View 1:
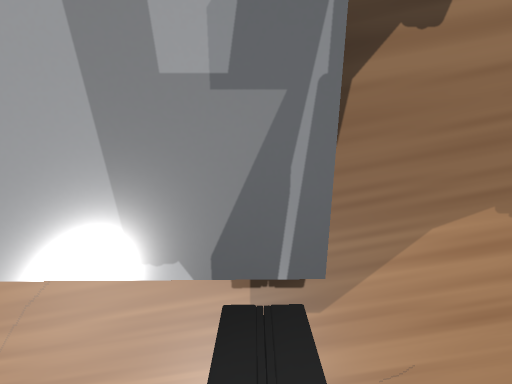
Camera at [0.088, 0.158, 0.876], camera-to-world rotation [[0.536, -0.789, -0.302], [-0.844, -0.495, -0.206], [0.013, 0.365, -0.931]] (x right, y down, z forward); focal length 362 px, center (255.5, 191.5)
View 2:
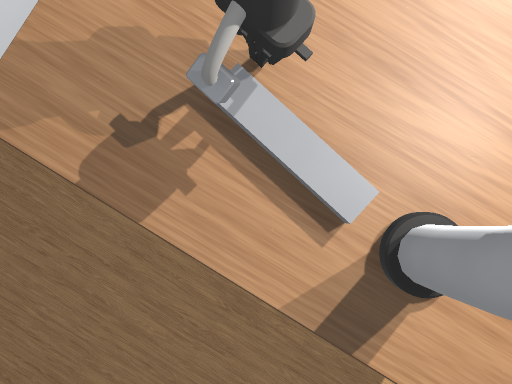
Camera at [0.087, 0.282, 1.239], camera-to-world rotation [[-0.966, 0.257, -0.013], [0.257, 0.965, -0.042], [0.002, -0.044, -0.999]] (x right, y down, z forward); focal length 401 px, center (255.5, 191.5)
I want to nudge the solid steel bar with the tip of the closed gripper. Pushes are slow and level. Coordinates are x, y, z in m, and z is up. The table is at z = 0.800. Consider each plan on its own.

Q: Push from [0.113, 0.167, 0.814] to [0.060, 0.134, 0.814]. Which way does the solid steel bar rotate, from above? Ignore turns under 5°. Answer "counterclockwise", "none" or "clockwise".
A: clockwise

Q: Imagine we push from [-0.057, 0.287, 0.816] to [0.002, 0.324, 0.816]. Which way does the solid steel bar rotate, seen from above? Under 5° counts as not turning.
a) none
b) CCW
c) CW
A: c

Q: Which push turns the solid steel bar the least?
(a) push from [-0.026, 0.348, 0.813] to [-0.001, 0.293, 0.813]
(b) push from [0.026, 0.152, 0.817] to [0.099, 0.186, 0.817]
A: (a)

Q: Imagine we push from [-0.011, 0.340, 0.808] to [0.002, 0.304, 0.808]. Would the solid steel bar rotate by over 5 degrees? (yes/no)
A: no

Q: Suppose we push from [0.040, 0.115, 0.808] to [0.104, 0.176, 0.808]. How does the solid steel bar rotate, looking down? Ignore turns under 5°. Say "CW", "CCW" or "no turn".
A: CCW

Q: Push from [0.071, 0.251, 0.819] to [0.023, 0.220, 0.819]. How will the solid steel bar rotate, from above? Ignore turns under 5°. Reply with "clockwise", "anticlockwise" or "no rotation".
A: no rotation

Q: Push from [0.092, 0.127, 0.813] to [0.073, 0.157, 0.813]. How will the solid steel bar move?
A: It slides along with almost no turn.
